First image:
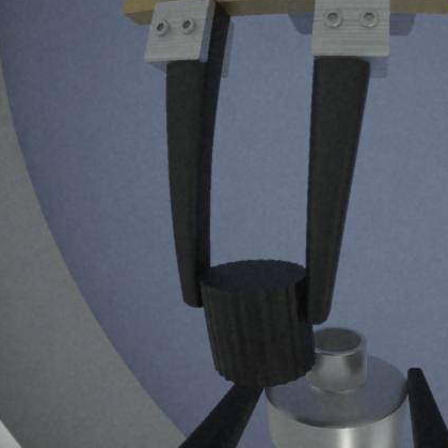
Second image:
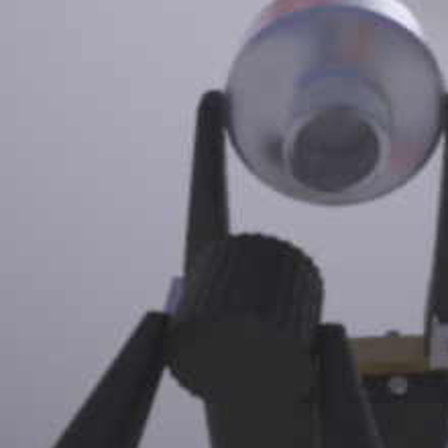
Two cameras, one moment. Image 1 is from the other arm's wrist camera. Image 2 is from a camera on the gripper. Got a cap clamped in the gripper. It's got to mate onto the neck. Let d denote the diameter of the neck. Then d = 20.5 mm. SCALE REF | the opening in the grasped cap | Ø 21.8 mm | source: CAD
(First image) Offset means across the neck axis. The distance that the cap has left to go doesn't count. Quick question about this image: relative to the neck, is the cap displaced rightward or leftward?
It's displaced leftward.
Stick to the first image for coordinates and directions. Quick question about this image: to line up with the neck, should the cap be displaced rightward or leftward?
It should be displaced rightward.
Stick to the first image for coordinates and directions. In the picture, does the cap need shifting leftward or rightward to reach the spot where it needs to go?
It needs shifting rightward.
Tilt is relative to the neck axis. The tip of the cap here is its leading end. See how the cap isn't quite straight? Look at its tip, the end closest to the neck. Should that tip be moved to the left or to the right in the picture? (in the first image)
Left
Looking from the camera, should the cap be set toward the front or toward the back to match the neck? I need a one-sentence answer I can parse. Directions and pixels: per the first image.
It should be set toward the back.
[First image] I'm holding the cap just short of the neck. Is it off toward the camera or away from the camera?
It's off toward the camera.
